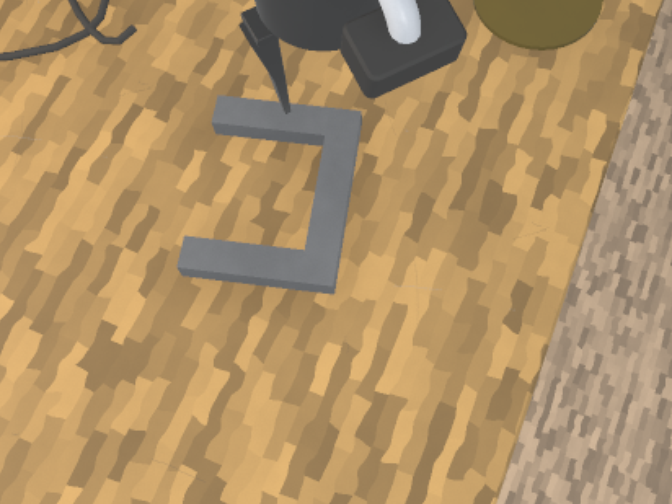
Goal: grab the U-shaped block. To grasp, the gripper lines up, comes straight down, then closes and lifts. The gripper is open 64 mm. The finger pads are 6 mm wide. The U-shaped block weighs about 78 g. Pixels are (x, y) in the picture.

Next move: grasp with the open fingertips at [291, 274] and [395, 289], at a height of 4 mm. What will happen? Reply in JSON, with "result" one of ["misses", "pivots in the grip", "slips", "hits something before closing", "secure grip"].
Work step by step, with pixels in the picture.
Way in: a finger hits the U-shaped block at [289, 264].
Answer: {"result": "hits something before closing"}
